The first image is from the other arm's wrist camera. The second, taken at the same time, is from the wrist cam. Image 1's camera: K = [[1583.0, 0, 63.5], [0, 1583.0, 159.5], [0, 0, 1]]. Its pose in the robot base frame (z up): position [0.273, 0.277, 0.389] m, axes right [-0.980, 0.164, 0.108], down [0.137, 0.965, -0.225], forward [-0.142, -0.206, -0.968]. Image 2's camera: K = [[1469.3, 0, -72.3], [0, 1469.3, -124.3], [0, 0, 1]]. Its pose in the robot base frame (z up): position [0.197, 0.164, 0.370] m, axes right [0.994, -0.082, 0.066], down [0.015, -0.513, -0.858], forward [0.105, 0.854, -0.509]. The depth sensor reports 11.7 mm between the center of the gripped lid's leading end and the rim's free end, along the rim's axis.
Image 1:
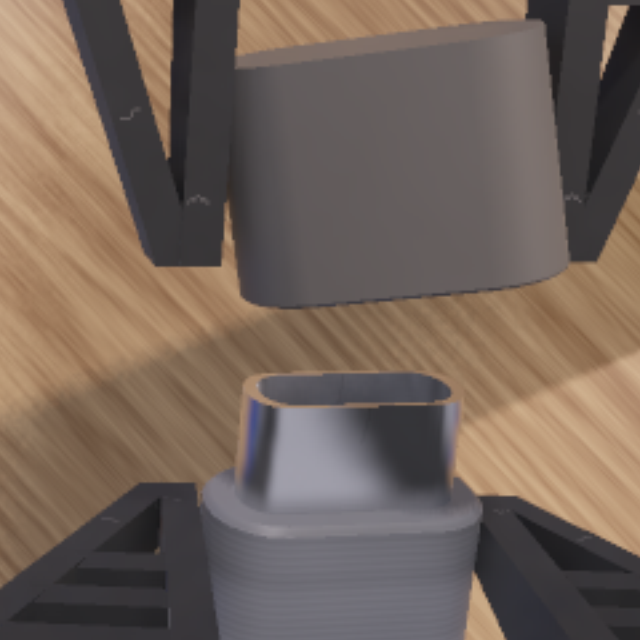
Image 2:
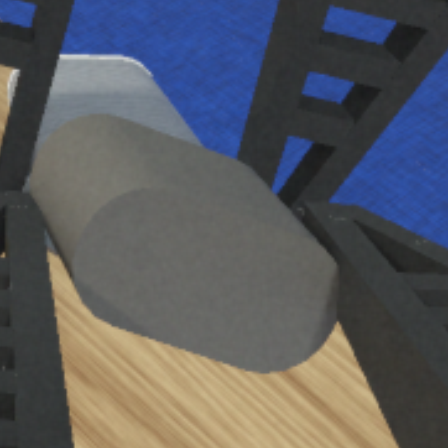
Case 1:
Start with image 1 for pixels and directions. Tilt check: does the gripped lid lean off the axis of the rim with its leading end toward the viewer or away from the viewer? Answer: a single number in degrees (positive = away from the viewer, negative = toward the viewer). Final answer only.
-5

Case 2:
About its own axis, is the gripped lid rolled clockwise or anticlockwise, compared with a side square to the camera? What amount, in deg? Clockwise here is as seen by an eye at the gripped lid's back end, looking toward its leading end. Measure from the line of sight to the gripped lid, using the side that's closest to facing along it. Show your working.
Across its leading end, its midline runs from [241, 294] to [568, 263]
Square to the camera, that would run from [241, 295] to [568, 262]
So it's rolled about 1° clockwise
So: clockwise, 1°

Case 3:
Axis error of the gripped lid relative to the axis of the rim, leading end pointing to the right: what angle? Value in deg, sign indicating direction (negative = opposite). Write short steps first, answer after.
Leading end at [401, 279]
10 mm back along its center line: [385, 147]
If it were straight, that would be at [416, 150]
The difference has a component of 31.0 px to the left
At about 13.96 px/mm, that's 31.0 / 13.96 = 2.2 mm
Its back end leans asin(2.2 / 10) = 13° that way, so its leading end points to the right
So: 13

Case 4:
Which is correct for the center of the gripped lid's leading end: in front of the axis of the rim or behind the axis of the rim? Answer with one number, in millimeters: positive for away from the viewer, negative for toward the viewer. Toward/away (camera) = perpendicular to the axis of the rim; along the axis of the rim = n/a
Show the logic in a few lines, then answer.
Image 1: leading end at [401, 279], rim at [354, 388]
Image 2: leading end at [150, 196], rim at [137, 230]
Let g be the gap along the axis, d the offset away from image 1's camera, and s the offset to the right in image 1
s ≈ 2.6 mm
In image 1 it looks 8.5 mm out along the axis: 0.92 g + 0.4 d = 8.5
In image 2 it looks 2.3 mm across the axis (right is positive): -0.73 d - 0.69 s = 2.3
Solving: g = 11.7 mm, d = -5.6 mm
So: -5.6

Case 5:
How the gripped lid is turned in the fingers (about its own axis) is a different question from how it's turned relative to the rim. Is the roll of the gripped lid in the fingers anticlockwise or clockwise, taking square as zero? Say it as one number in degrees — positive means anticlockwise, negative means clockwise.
-22

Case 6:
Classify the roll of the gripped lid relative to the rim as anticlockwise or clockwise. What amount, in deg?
clockwise, 21°

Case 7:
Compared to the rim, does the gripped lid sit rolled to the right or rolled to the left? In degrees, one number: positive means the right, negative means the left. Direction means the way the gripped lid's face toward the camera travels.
-21

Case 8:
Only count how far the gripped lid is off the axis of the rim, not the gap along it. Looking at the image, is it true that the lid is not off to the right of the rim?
No

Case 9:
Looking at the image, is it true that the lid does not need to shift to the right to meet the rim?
Yes
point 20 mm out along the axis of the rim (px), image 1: [380, 149]
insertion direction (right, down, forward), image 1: [-0.05, 0.96, 0.28]
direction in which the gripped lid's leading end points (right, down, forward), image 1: [0.15, 0.98, 0.14]
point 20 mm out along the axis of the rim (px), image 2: [161, 288]
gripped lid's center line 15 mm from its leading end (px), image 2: [199, 267]
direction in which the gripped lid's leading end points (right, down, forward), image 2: [-0.13, -0.19, 0.97]
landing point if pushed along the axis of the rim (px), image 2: [137, 169]
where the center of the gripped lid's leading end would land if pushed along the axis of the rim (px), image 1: [384, 422]
